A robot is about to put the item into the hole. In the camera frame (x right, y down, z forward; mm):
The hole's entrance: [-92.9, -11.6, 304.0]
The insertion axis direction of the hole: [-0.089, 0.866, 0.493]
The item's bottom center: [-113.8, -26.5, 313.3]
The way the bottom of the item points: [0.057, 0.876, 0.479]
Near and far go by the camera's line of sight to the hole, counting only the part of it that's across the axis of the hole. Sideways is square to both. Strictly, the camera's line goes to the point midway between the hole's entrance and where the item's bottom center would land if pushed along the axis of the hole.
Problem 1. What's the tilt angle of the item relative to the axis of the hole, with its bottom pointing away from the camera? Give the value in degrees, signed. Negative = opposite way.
-4

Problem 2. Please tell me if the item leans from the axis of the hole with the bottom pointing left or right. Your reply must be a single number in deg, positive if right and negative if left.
8

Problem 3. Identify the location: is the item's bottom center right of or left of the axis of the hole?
left

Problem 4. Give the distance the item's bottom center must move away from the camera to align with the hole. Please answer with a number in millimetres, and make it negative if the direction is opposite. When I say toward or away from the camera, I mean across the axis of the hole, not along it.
-21.5
